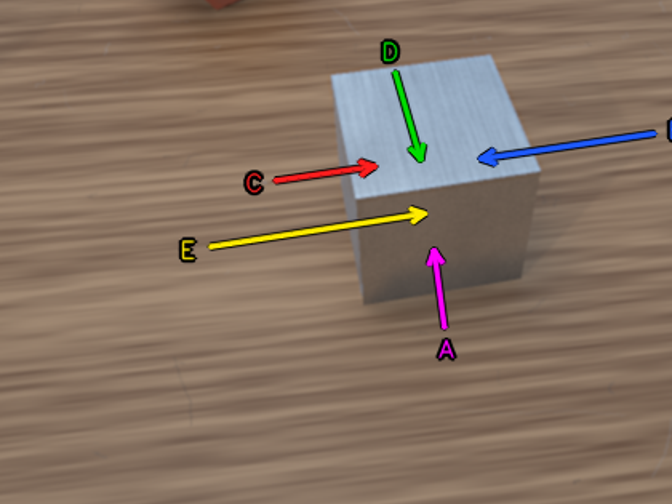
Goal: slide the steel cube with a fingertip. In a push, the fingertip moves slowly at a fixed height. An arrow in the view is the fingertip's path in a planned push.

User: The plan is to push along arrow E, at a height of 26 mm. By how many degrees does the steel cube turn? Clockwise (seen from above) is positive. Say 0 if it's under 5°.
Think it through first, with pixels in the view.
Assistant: The push goes from [210, 246] to [424, 213].
In the view, it goes mostly right.
The center of mass is at [427, 178]. Projected to the push's height, it's at [427, 172].
The push's line passes below the center of mass.
Pushing right, below the center of mass, turns it counterclockwise.
Answer: -32
